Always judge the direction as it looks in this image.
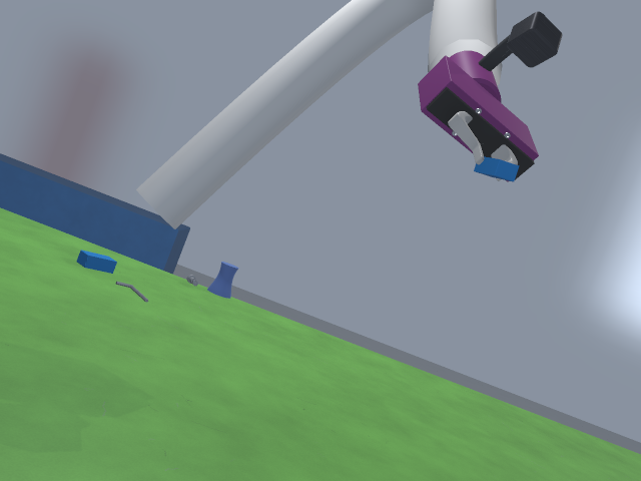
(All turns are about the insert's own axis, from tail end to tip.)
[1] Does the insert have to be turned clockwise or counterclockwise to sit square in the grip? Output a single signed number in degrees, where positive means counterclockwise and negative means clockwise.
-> -19

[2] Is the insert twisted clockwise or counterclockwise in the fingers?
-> counterclockwise
